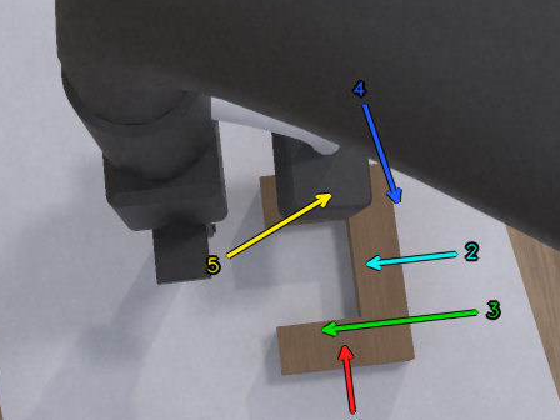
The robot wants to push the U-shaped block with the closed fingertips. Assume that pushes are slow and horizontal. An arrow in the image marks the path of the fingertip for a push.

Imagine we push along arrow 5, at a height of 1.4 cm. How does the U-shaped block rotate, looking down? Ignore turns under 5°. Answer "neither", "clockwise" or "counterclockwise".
clockwise

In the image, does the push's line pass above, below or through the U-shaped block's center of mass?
Above it

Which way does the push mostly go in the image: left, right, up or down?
right

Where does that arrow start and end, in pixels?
From [228, 256] to [328, 195]
